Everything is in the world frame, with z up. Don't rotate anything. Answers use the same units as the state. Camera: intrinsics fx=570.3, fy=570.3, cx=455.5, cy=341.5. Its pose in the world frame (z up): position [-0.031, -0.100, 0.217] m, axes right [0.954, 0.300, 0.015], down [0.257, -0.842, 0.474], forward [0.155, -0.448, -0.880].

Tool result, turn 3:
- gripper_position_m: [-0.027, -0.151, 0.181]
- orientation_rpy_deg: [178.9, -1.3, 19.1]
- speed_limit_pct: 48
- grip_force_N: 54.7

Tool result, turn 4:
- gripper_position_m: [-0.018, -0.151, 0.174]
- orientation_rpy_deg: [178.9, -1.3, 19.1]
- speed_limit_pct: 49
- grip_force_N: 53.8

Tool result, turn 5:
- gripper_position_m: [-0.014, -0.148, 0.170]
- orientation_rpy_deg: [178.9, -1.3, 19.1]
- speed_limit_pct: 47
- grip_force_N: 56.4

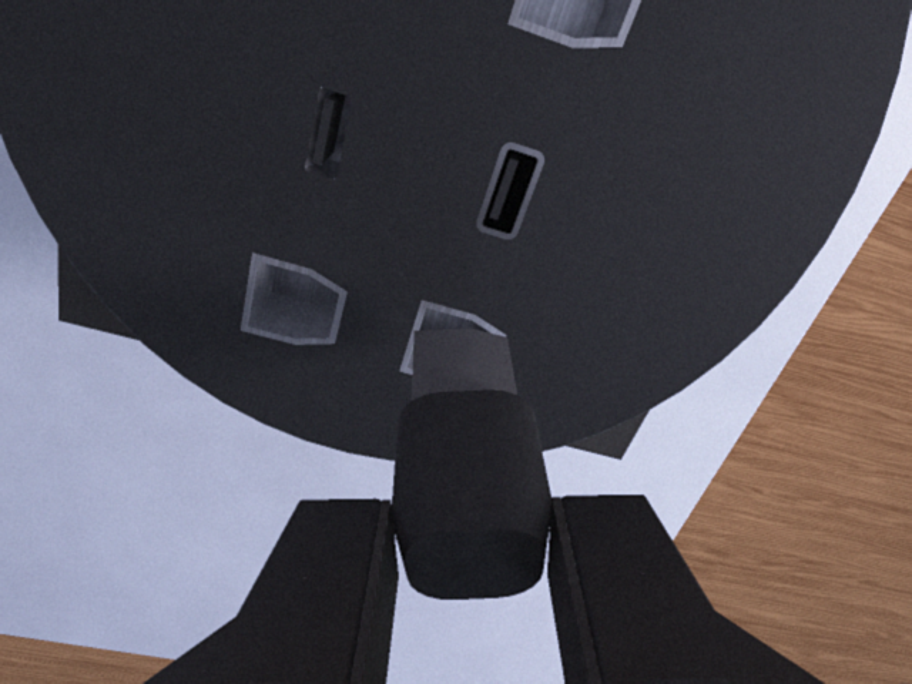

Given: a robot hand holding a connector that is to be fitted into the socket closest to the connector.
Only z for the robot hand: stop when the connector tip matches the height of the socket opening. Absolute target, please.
[-0.014, -0.148, 0.156]
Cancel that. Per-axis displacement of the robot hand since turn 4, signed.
[0.004, 0.003, -0.004]
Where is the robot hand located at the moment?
[-0.014, -0.148, 0.170]
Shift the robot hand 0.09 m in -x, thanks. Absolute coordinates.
[-0.104, -0.148, 0.170]
